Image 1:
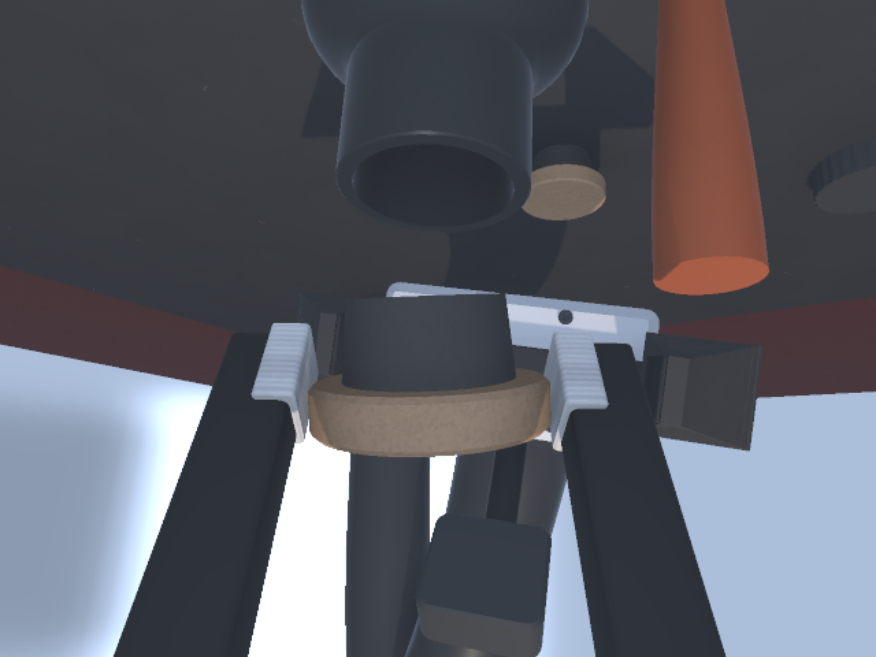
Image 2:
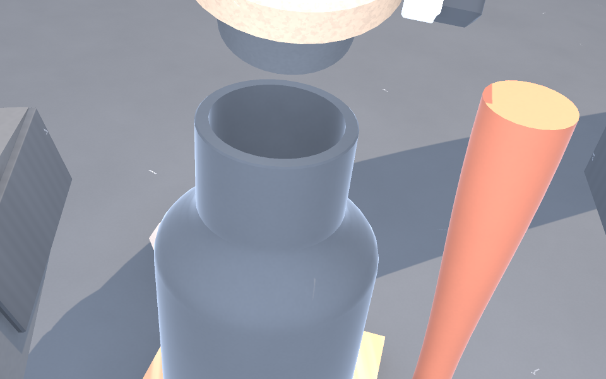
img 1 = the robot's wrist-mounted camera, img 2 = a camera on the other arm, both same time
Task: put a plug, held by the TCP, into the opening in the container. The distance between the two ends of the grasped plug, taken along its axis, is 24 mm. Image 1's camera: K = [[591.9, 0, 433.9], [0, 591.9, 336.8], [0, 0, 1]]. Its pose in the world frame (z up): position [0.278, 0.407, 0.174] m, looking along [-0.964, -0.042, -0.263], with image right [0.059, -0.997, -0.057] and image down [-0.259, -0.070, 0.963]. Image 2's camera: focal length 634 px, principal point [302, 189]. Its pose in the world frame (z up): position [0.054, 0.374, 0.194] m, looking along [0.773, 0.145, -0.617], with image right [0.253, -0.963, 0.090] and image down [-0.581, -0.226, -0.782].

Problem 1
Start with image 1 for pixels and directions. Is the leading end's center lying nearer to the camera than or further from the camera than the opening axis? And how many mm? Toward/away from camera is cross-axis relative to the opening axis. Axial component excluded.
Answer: nearer, 1.9 mm

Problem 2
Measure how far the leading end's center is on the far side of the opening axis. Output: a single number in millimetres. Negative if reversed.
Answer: -1.9

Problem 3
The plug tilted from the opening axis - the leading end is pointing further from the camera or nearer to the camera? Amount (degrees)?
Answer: nearer, 19°

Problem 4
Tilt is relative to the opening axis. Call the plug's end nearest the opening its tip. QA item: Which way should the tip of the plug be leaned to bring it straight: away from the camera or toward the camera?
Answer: The tip should be leaned 19° away from the camera.
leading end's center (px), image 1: [425, 296]
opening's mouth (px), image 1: [433, 190]
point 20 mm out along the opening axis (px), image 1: [426, 287]
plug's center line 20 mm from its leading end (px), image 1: [429, 405]
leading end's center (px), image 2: [286, 23]
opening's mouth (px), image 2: [277, 118]
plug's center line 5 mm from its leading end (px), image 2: [288, 4]
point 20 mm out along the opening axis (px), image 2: [283, 37]
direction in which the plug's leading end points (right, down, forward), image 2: [-0.11, 0.53, 0.84]
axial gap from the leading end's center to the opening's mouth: 22.4 mm
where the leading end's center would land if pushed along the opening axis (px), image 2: [279, 114]
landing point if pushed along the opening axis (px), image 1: [432, 185]
